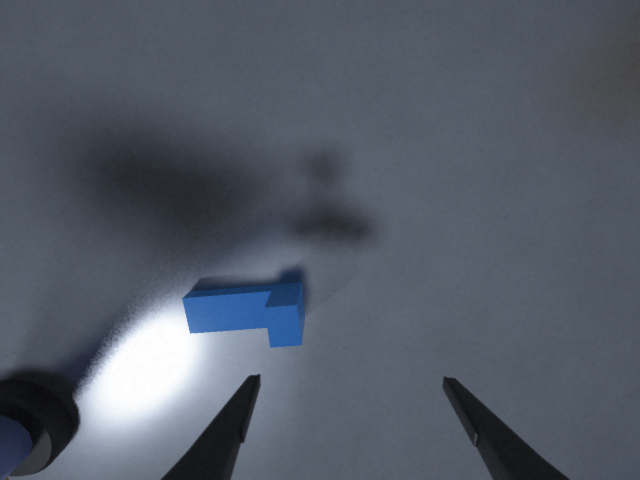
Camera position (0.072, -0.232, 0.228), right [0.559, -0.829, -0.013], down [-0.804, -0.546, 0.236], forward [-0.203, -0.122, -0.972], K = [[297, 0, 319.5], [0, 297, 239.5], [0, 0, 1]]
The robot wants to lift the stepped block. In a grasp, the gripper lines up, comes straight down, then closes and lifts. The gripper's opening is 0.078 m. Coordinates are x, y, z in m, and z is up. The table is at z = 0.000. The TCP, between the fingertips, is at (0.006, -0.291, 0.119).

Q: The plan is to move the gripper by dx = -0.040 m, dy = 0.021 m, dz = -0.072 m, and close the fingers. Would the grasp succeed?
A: No.

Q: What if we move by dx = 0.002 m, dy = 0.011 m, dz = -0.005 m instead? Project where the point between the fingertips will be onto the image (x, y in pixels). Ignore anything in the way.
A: (332, 356)

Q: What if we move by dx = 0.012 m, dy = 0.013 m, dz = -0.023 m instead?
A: (339, 317)
